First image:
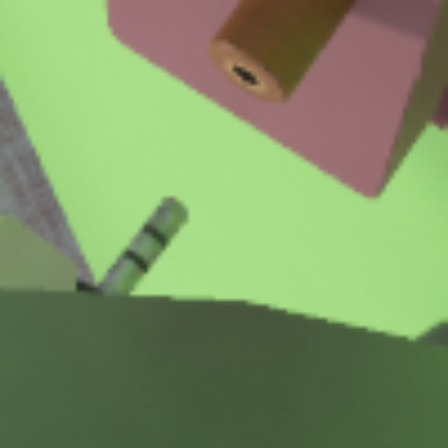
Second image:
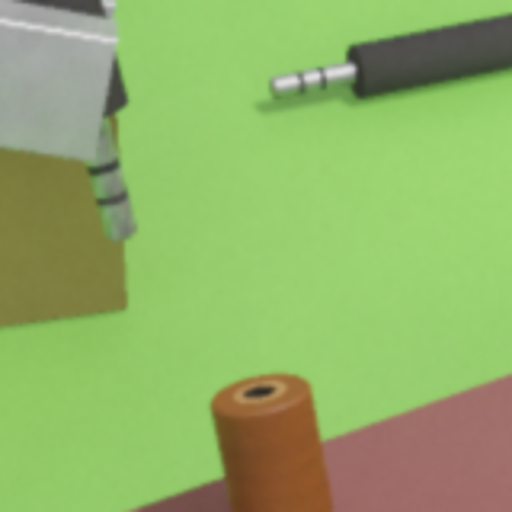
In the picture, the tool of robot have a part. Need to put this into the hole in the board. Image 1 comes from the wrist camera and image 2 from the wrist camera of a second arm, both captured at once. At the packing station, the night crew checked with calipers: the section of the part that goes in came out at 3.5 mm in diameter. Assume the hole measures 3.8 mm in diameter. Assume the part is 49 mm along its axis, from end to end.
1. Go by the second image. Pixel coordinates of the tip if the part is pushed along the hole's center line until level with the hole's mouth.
(161, 411)

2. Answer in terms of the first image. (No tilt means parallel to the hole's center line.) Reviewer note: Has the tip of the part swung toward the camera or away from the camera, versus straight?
The tip has swung 3.6° away from the camera.

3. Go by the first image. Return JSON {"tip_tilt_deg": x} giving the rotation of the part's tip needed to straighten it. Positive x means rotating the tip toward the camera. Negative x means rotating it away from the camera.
{"tip_tilt_deg": 3.6}

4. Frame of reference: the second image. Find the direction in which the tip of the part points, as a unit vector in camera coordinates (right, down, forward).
[0.25, 0.85, 0.46]

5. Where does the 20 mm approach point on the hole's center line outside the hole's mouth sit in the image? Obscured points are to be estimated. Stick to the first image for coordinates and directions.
(150, 210)

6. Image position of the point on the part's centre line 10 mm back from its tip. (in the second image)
(98, 148)

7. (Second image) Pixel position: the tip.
(123, 237)

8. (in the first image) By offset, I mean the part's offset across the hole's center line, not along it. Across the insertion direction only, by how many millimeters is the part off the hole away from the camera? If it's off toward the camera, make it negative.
-11 mm

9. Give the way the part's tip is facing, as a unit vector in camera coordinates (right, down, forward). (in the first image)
[0.58, -0.77, 0.25]

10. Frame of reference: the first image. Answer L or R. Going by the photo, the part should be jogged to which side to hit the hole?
L

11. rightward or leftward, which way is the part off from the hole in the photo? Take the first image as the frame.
rightward

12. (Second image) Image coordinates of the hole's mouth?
(259, 392)

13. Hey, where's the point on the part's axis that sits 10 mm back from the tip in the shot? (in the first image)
(124, 275)

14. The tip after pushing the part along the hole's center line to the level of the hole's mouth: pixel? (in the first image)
(280, 61)

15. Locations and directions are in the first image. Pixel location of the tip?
(178, 204)

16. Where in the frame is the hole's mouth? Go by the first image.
(246, 75)

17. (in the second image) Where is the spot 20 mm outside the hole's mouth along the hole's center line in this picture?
(225, 217)

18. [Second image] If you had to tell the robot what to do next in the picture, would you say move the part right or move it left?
I'd say move it right.
